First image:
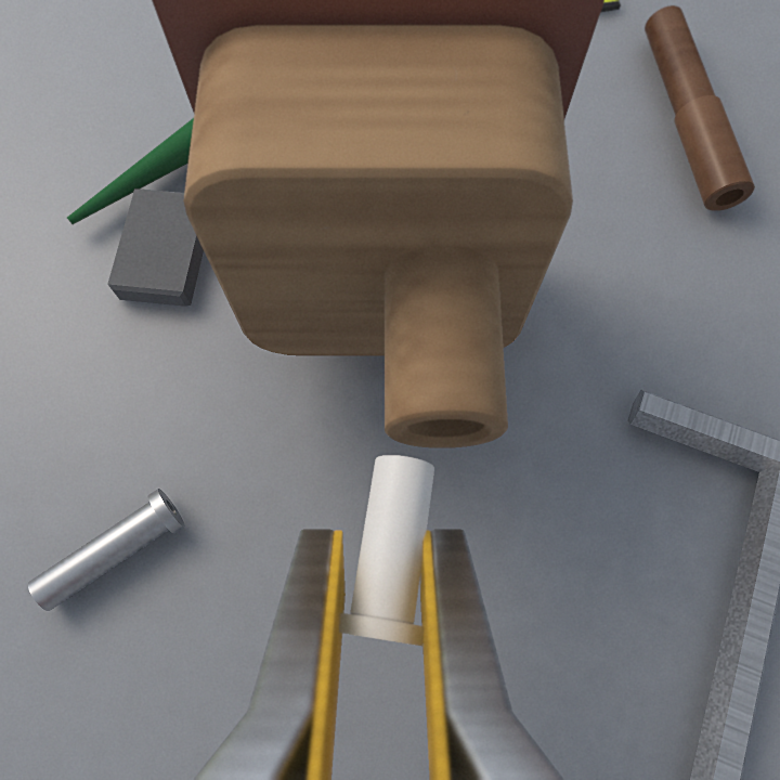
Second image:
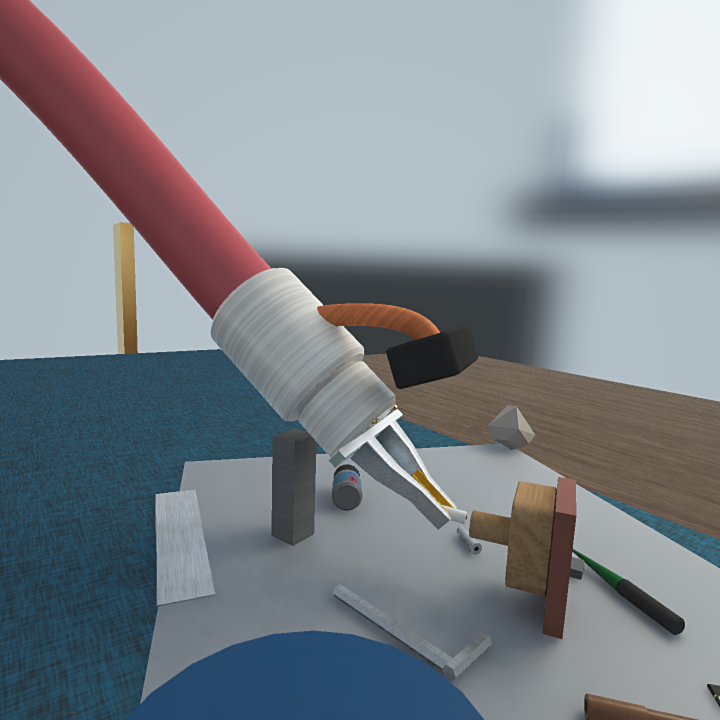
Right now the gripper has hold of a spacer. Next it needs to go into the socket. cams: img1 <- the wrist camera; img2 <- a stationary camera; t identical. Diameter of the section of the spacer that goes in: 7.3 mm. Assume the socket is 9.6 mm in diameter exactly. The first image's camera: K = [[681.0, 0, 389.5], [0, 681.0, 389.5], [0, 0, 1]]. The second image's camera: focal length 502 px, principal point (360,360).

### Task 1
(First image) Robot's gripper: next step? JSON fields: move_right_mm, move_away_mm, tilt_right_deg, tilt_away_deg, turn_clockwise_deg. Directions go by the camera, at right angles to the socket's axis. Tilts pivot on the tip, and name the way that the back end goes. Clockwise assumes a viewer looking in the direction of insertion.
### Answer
{"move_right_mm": 5.1, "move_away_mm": 0.2, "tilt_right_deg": 9, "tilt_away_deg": 1, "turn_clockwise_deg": 0}
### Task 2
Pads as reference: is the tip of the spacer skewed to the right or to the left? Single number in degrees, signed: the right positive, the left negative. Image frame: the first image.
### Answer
+9
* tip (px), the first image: (404,464)
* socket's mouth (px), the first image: (445,432)
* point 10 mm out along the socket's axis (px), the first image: (448,513)
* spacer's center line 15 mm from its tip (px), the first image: (386,590)
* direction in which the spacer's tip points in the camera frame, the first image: [0.15, -0.93, 0.34]
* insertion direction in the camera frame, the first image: [0.00, -0.94, 0.34]
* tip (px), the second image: (466,518)
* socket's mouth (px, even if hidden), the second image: (471,523)
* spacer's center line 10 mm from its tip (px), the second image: (450,513)
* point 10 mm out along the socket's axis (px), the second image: (454,519)
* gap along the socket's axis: 4.0 mm
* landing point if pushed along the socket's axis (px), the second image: (473,519)
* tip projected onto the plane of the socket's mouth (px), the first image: (404,432)
